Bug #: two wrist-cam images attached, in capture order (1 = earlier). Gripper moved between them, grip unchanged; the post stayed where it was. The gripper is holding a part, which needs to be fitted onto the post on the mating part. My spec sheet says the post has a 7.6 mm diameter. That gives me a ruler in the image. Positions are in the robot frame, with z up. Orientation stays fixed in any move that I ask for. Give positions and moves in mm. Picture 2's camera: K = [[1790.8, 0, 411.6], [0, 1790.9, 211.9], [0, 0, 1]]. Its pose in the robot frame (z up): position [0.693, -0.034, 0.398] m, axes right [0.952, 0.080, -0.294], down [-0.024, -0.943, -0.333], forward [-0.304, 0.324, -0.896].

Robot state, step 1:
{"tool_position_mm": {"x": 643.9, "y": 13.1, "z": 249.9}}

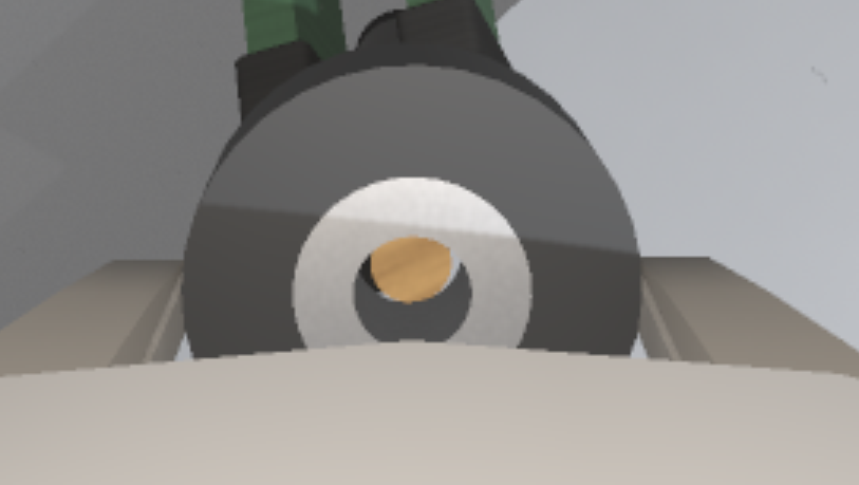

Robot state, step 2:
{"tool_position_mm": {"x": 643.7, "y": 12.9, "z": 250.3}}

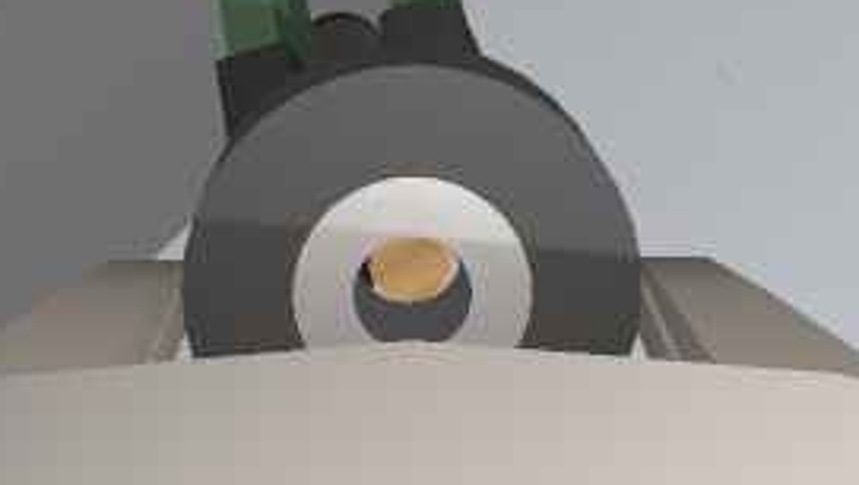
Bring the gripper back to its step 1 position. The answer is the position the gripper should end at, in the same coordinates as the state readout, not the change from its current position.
{"x": 643.9, "y": 13.1, "z": 249.9}
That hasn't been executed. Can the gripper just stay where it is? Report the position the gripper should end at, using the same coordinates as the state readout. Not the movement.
{"x": 643.7, "y": 12.9, "z": 250.3}
